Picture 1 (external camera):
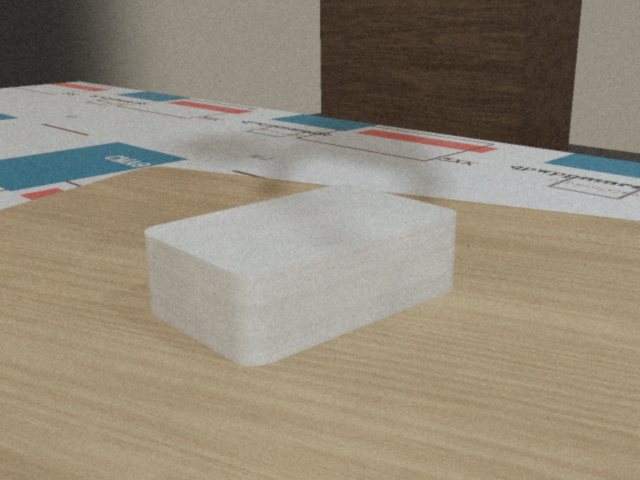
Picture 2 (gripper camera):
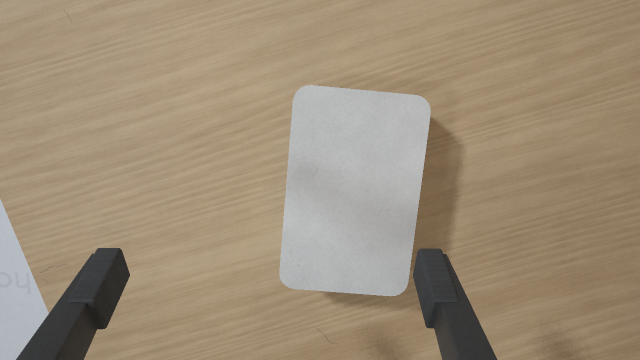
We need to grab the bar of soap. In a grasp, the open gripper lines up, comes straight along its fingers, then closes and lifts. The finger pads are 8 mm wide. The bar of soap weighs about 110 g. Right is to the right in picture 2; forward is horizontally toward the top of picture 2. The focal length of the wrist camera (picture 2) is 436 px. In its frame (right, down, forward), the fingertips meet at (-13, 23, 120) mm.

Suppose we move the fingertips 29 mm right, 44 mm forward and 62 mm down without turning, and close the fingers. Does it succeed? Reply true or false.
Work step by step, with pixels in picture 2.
Open fingertips: (255, 99) and (453, 102)
Their height above the table: 36 mm
Way in: clear.
Between the pads: nothing. They close 8 mm short of it.
Answer: false
